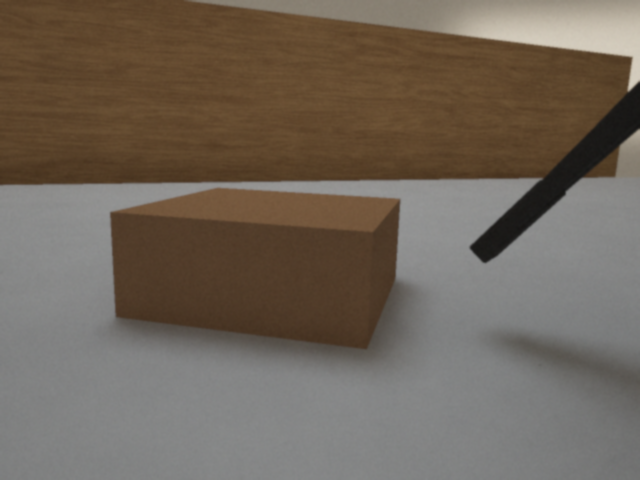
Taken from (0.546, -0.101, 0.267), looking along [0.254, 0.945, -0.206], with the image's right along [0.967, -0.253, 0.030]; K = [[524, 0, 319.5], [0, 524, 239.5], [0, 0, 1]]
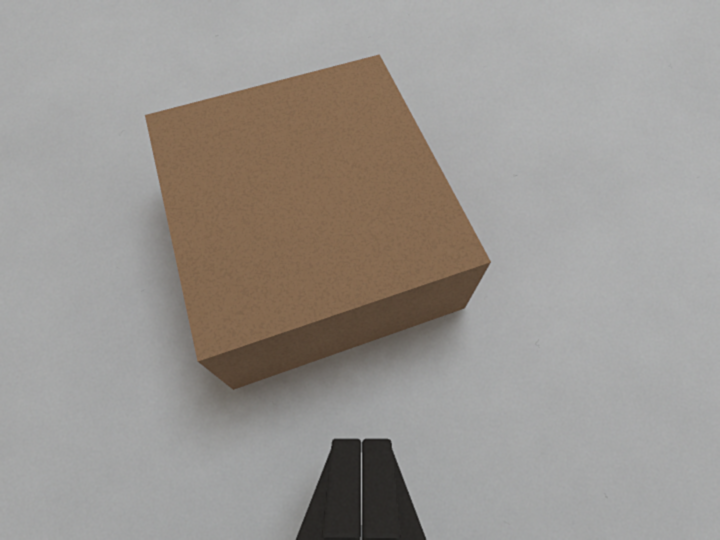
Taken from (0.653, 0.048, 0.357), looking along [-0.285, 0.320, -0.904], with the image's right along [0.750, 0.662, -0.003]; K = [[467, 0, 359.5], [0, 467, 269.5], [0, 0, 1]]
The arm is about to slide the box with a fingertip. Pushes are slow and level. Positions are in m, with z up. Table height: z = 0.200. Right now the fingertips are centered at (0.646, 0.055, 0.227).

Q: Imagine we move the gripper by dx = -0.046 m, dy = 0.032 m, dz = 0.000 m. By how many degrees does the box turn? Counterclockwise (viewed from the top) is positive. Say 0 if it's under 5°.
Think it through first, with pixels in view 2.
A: The push goes from (361, 450) to (320, 262).
In view 2, it goes mostly up.
The center of mass is at (309, 214). Projected to the push's height, it's at (307, 201).
The push's line passes through the center of mass.
Pushing up, through the center of mass, slides it with almost no turn.
Answer: 0

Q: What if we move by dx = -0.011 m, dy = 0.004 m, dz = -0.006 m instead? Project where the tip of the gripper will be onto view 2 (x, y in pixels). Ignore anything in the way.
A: (342, 411)
